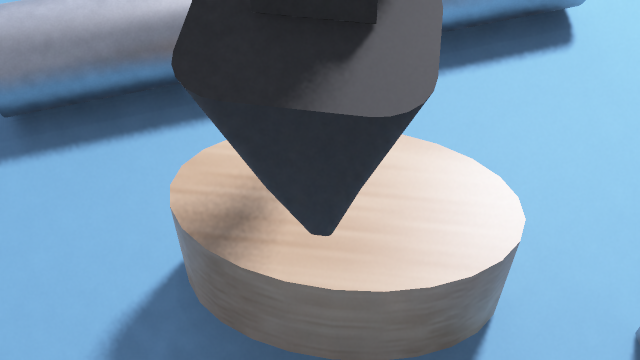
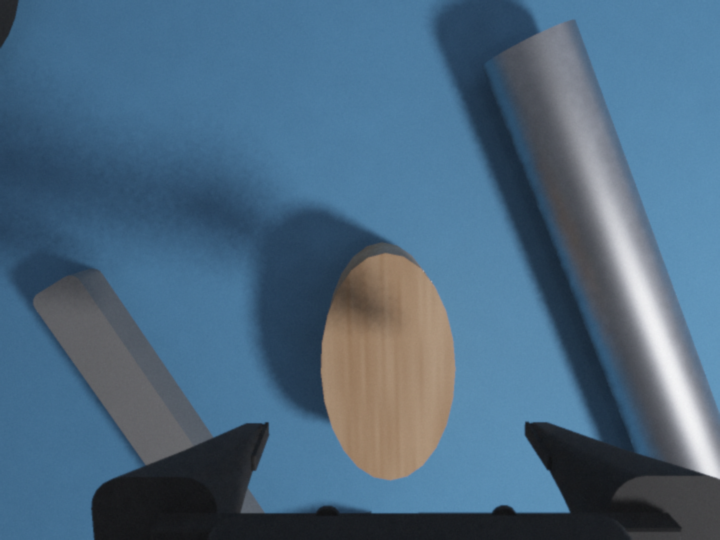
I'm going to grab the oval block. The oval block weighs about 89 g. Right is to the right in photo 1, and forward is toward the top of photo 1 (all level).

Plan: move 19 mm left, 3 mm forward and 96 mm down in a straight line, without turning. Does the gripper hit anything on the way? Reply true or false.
true
